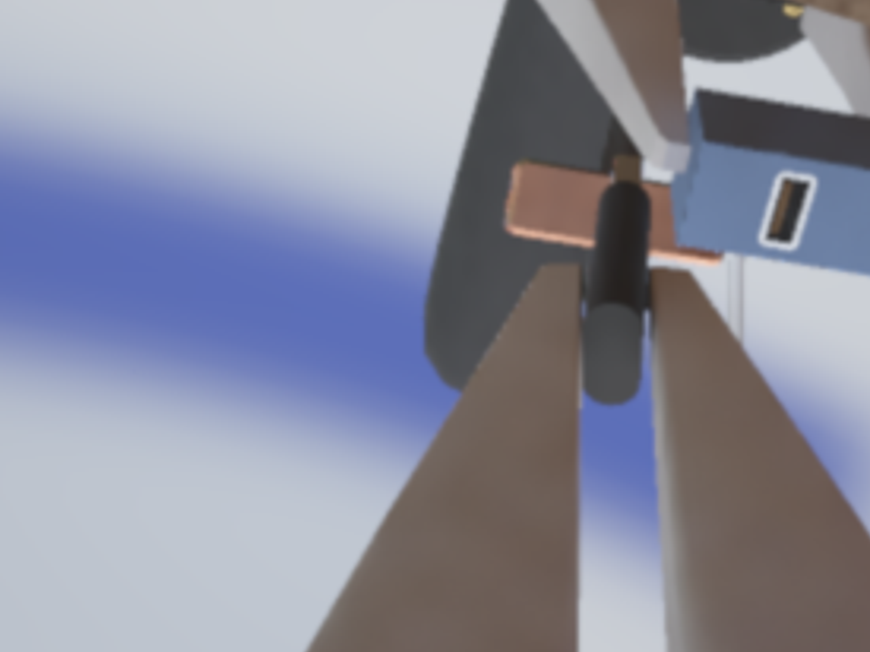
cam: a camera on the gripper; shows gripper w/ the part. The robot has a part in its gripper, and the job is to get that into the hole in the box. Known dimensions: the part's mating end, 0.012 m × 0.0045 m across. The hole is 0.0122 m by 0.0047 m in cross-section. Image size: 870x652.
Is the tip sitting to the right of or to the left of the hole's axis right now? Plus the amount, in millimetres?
24.5 mm left
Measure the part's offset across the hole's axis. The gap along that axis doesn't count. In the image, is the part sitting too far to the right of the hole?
No
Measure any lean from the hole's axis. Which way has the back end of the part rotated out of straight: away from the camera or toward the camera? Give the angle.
Toward the camera, 4°
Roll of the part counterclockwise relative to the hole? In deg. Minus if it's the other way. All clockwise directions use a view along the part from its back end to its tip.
+9
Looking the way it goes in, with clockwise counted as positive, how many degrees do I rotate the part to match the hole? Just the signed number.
+9
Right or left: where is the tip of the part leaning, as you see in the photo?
right
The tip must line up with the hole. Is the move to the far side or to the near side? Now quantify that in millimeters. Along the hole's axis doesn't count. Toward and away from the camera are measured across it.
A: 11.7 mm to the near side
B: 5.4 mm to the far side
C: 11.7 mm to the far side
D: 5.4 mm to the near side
C
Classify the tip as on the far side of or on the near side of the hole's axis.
Near side
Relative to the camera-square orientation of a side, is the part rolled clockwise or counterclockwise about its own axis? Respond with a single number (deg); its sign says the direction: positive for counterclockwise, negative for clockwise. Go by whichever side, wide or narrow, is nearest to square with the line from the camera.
+3
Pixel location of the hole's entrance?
(787, 211)
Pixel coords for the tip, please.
(627, 190)
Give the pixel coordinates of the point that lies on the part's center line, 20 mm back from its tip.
(621, 251)
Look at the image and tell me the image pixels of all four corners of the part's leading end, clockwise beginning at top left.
(614, 154), (644, 156), (640, 225), (612, 223)
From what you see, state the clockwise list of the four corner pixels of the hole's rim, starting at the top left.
(782, 176), (811, 181), (791, 245), (763, 240)
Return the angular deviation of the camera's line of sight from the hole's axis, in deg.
31
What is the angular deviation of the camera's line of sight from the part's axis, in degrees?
26
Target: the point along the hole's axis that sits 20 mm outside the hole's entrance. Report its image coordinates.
(804, 278)
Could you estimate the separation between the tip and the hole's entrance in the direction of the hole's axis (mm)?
6.2
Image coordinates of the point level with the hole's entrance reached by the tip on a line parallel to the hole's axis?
(627, 171)
